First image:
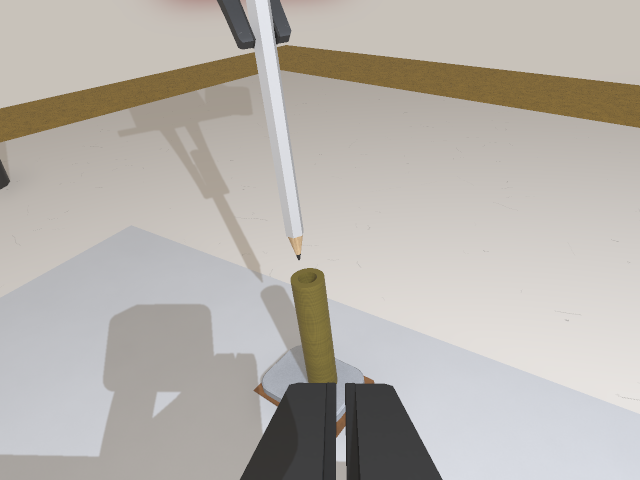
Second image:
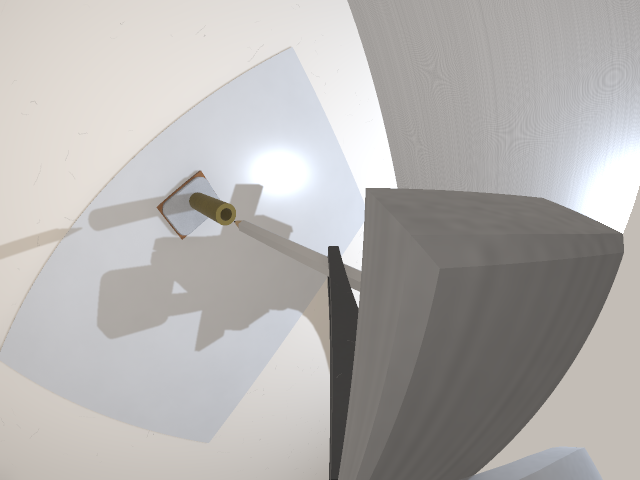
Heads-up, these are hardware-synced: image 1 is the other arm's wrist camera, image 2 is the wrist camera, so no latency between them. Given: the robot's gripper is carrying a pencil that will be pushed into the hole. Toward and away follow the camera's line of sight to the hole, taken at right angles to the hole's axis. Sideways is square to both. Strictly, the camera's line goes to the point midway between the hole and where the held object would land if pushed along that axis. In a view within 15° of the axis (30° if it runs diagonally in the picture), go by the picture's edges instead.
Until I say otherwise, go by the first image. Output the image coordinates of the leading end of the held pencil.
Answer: (299, 259)

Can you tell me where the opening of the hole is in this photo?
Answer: (307, 277)

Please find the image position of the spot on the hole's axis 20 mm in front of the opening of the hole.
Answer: (301, 239)

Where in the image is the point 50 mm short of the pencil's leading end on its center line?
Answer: (281, 147)

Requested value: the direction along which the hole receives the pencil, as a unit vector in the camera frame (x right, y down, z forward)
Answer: [0.11, 0.86, 0.50]

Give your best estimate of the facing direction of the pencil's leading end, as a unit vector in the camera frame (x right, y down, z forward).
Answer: [0.11, 0.86, 0.50]

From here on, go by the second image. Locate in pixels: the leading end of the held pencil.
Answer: (234, 221)

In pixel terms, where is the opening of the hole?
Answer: (226, 214)

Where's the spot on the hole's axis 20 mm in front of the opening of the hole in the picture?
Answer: (239, 220)

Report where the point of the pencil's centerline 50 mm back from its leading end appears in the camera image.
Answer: (278, 242)

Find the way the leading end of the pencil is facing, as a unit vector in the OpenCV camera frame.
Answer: [-0.68, -0.26, 0.68]

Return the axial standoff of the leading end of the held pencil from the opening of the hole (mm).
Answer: 11 mm

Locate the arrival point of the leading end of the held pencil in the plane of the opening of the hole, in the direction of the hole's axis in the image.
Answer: (227, 218)

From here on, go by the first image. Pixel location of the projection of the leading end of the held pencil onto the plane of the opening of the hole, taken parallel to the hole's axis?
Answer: (302, 280)

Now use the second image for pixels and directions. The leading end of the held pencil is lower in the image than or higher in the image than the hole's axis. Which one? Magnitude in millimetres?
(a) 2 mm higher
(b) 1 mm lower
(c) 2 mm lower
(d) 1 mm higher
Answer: c

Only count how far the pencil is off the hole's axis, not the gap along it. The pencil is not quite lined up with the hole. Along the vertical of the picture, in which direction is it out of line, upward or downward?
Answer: Downward
